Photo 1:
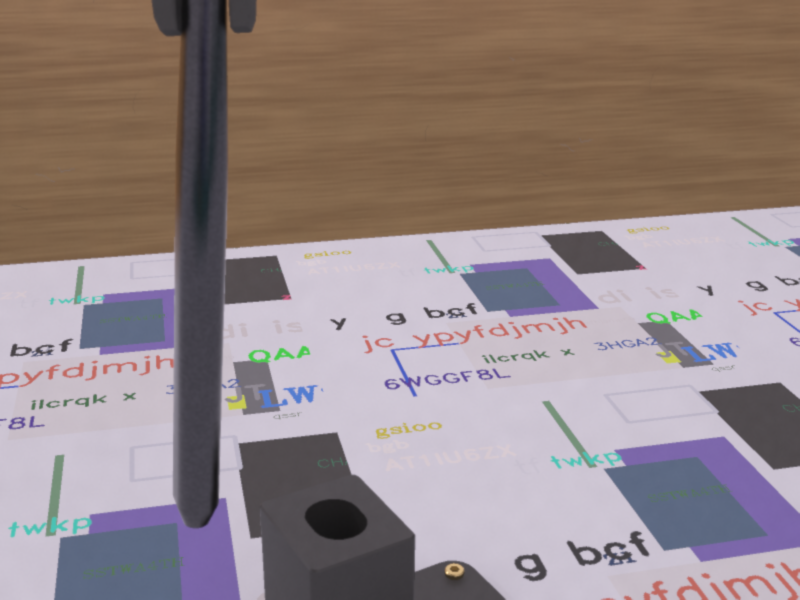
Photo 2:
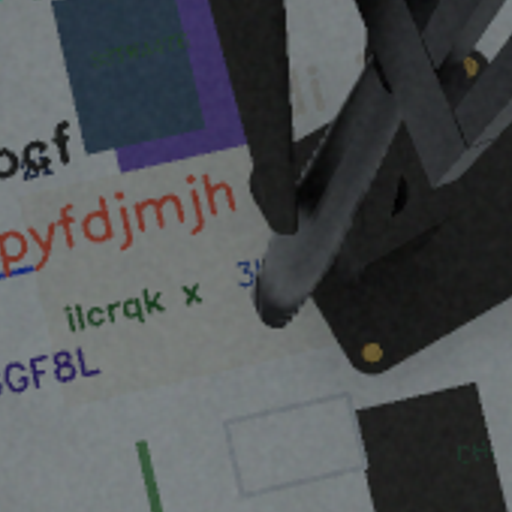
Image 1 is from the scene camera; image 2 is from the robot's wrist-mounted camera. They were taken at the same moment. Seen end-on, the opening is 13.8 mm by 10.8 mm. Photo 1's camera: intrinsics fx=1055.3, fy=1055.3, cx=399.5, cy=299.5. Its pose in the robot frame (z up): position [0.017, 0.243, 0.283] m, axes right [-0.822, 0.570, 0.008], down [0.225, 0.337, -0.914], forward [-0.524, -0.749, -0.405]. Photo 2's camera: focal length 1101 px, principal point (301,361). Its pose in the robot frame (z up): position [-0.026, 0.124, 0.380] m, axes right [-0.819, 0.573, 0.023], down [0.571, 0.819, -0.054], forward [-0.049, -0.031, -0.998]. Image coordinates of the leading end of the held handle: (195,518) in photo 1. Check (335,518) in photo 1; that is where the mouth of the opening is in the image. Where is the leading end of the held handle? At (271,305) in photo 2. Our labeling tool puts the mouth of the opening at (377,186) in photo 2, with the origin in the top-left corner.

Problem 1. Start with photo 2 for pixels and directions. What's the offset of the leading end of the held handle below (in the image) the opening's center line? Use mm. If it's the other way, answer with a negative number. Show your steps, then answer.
Lower end at (271,305), opening at (377,186)
Gap along the axis ≈ 18.5 mm
Pushed straight in, it lands at (272,314)
Its miss has a component of 129.2 px down in the image
Scale that way ≈ 4.97 px/mm
Offset = 129.2 / 4.97 = 26.0 mm
=> 26.0
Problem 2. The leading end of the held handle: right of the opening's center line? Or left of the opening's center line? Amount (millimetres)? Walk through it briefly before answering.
Lower end at (271,305), opening at (377,186)
Gap along the axis ≈ 18.5 mm
Pushed straight in, it lands at (272,314)
Its miss has a component of 105.9 px left
Scale that way ≈ 5.0 px/mm
Offset = 105.9 / 5.0 = 21.2 mm
=> Left, 21.2 mm
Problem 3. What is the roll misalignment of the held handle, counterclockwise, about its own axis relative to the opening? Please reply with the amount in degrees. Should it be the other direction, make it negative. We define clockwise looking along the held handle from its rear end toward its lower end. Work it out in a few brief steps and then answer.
Across its lower end, its midline runs from (265,290) to (277,320)
Matched to the opening, that would run from (263,291) to (279,319)
So it's rolled about 8° clockwise
=> -8
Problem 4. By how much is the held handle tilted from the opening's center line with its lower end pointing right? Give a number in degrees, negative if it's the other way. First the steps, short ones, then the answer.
Lower end at (271,305)
50 mm back along its center line: (298,253)
If it were straight, that would be at (270,267)
The difference has a component of 28.7 px right
At about 7.29 px/mm, that's 28.7 / 7.29 = 3.9 mm
Its rear end leans asin(3.9 / 50) = 4° that way, so its lower end points left
=> -4
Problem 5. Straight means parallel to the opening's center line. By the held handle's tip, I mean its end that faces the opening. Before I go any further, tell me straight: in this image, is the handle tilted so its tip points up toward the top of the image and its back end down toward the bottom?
No
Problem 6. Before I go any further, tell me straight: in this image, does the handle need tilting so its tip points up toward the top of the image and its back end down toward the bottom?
Yes
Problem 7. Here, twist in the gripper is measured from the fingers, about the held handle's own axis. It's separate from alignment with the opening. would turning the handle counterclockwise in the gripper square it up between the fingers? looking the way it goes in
no
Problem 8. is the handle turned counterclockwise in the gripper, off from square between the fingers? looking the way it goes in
yes
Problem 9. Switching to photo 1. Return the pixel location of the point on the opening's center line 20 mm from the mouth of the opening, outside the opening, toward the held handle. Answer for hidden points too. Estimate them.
(334,429)
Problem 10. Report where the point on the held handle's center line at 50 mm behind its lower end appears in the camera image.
(200,228)
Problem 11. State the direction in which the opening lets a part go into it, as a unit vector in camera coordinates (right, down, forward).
[-0.01, 0.91, 0.40]
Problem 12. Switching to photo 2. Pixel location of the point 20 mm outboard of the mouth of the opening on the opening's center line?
(387,162)
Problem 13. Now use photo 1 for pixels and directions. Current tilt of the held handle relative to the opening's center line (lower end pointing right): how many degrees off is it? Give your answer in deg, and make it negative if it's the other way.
-5
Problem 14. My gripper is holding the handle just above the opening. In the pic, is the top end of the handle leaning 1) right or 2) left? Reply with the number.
1
